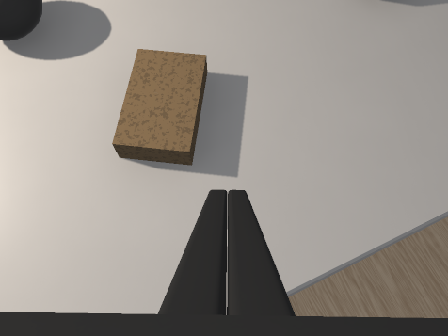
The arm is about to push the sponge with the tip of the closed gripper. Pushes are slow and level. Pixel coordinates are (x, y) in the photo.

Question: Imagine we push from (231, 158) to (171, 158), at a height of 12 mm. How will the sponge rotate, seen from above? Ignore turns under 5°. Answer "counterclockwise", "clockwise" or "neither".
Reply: clockwise
